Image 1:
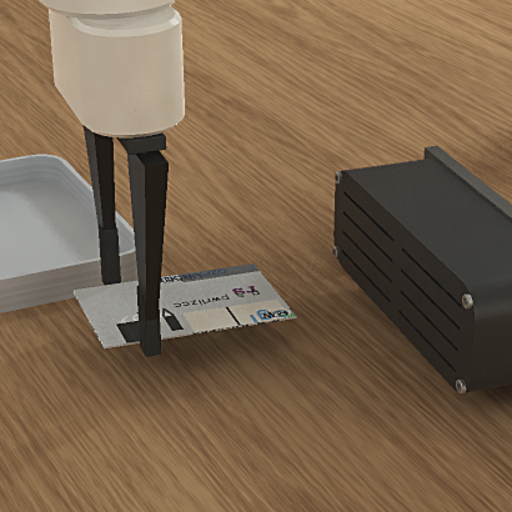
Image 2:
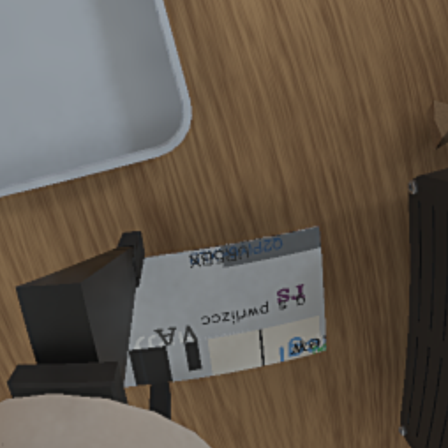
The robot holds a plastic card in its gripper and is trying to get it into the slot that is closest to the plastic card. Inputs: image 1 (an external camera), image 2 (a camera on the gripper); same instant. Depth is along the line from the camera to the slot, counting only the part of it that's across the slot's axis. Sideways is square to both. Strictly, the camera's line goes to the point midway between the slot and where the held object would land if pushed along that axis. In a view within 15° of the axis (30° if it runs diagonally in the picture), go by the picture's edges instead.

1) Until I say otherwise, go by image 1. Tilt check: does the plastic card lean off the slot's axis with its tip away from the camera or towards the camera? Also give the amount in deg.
0°
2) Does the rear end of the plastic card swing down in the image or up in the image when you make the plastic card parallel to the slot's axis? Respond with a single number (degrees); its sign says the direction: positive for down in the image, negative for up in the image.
0
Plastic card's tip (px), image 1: (274, 289)
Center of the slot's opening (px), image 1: (365, 275)
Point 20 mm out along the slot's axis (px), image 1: (324, 282)
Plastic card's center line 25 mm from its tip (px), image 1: (221, 297)
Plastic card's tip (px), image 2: (323, 292)
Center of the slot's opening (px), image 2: (420, 264)
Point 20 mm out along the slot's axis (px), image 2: (378, 277)
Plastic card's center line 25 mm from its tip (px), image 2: (260, 306)
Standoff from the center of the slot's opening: 44.0 mm
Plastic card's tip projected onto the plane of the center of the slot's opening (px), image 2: (420, 264)
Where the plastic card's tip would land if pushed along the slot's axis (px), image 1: (365, 275)
